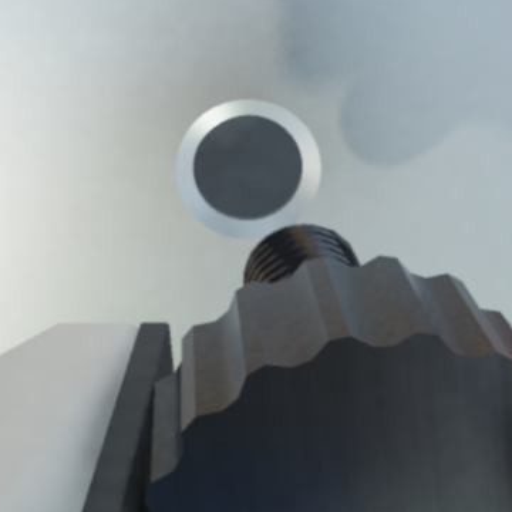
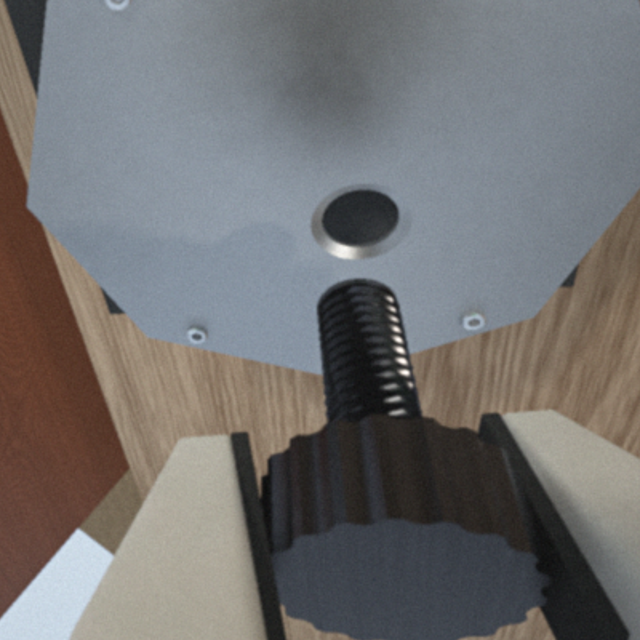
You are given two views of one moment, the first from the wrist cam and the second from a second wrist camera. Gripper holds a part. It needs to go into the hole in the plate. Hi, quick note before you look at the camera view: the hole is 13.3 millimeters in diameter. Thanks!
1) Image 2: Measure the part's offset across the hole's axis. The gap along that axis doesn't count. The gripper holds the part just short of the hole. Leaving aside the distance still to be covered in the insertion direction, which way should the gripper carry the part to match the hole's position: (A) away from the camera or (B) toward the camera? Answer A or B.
A

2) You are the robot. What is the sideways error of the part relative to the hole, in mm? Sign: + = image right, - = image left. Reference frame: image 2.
-2.7 mm
